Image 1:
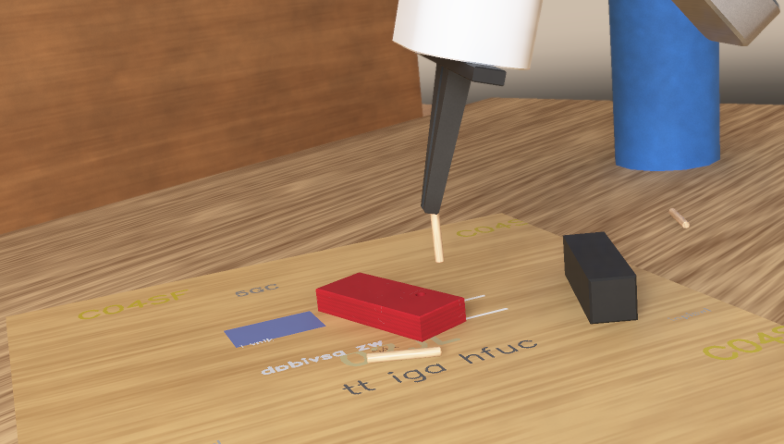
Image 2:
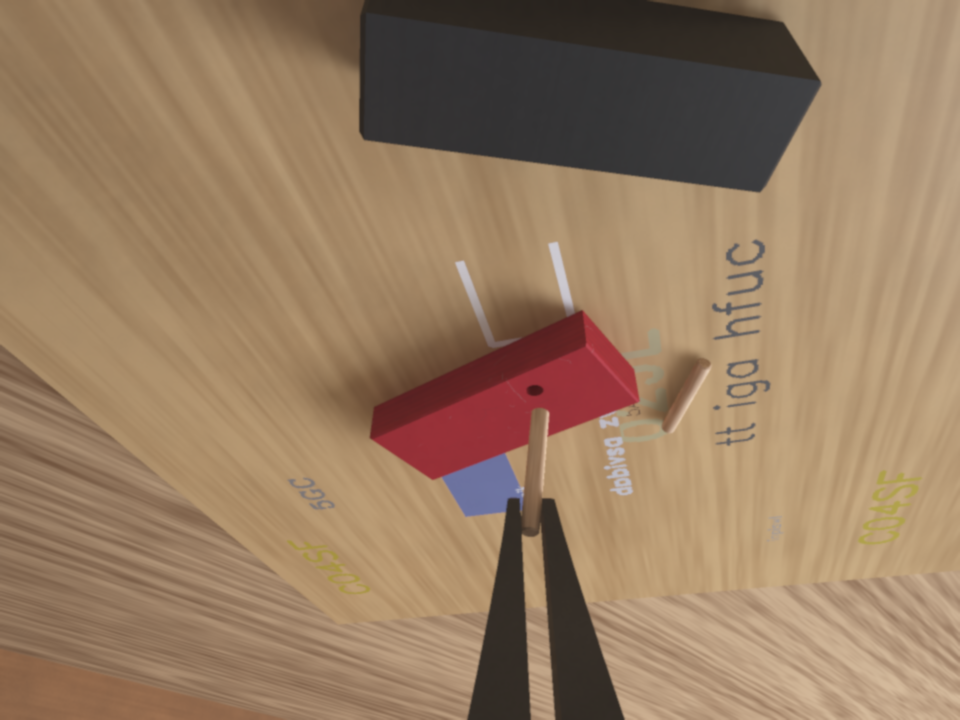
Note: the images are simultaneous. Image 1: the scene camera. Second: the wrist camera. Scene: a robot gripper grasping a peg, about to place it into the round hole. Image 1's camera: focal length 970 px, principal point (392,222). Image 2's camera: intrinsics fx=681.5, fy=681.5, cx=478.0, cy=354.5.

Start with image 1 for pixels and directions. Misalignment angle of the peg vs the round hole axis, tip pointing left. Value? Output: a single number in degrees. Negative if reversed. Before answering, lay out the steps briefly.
Tip at (439,262)
20 mm back along its center line: (435,219)
If it were straight, that would be at (436,220)
The difference has a component of 0.7 px left
At about 2.17 px/mm, that's 0.7 / 2.17 = 0.3 mm
Its rear end leans asin(0.3 / 20) = 1° that way, so its tip points right
Answer: -1
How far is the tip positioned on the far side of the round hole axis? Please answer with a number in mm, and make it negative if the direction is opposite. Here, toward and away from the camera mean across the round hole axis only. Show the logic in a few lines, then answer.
Image 1: tip at (439,262), round hole at (420,294)
Image 2: tip at (540,411), round hole at (534,390)
Let g be the gap along the axis, d the offset away from image 1's camera, and s the offset to the right in image 1
s ≈ 10.4 mm
In image 1 it looks 14.2 mm out along the axis: 0.94 g + 0.33 d = 14.2
In image 2 it looks 1.1 mm across the axis (right is positive): -0.97 d + 0.23 s = 1.1
Solving: g = 14.6 mm, d = 1.3 mm
Answer: 1.3
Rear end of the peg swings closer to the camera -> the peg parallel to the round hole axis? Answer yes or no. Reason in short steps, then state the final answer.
Tip at (439,262)
20 mm back along its center line: (435,219)
If it were straight, that would be at (436,220)
The difference has a component of 1.3 px farther from the camera
At about 0.57 px/mm, that's 1.3 / 0.57 = 2.3 mm
Its rear end leans asin(2.3 / 20) = 7° that way, so its tip points closer to the camera
Answer: Yes
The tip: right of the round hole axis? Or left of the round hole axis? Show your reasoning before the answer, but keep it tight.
Tip at (439,262), round hole at (420,294)
Gap along the axis ≈ 14.6 mm
Pushed straight in, it lands at (442,291)
Its miss has a component of 22.2 px right
Scale that way ≈ 2.14 px/mm
Offset = 22.2 / 2.14 = 10.4 mm
Answer: Right
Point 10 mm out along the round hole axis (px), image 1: (418,274)
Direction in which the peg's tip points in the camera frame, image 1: [0.11, 0.98, 0.15]
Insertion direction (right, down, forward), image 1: [0.10, 0.96, 0.26]
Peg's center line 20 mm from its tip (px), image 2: (533,485)
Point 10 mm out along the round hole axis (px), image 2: (536,421)
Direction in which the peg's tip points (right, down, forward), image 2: [0.13, -0.75, 0.65]
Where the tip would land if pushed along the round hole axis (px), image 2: (537,365)
